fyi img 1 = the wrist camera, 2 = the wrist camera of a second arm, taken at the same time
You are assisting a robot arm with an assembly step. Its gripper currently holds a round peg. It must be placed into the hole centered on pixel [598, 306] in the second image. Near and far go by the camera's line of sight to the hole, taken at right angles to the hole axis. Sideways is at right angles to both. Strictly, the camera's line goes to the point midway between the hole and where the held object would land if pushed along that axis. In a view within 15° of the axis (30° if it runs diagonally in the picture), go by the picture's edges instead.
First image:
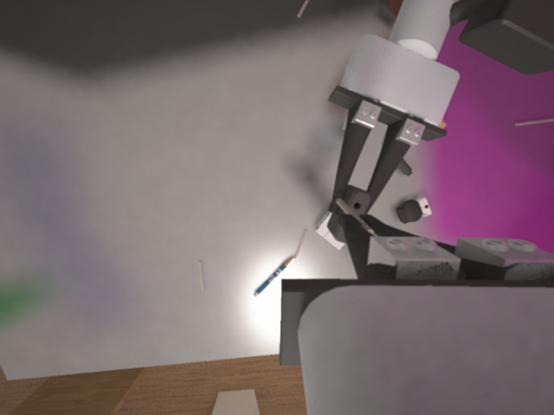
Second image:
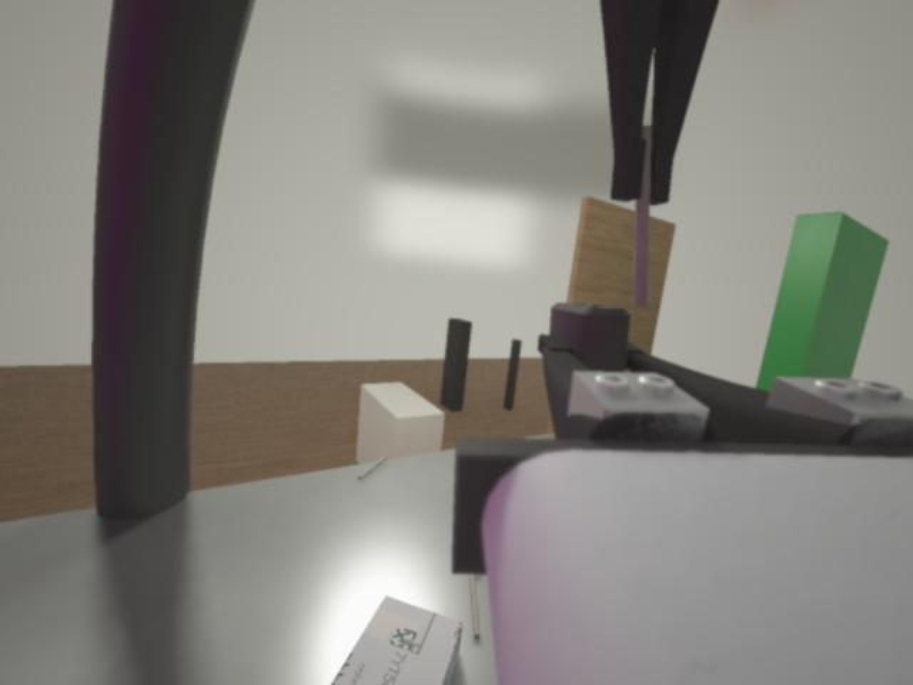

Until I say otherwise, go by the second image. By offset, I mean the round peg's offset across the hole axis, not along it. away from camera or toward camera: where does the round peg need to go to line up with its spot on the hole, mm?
toward camera, 8 mm
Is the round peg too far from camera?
Yes
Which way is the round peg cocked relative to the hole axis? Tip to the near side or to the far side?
Near side
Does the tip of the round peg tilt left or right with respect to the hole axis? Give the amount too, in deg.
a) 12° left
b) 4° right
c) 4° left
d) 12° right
b
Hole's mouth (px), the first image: [357, 206]
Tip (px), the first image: [339, 201]
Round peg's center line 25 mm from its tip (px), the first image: [348, 210]
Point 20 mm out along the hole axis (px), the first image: [366, 211]
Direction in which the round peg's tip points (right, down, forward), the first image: [-0.01, -0.32, 0.95]
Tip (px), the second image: [640, 306]
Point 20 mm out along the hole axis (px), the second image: [603, 251]
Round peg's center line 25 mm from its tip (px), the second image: [641, 239]
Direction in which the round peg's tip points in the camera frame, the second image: [0.01, 1.00, 0.06]
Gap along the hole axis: 0 mm
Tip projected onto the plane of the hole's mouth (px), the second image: [640, 307]
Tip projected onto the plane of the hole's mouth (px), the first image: [339, 200]
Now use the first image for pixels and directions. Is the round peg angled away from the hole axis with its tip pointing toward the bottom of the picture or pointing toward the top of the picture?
Up
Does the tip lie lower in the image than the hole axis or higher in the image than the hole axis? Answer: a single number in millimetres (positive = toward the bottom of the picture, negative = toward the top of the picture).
-5
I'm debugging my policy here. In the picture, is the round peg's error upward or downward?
Upward
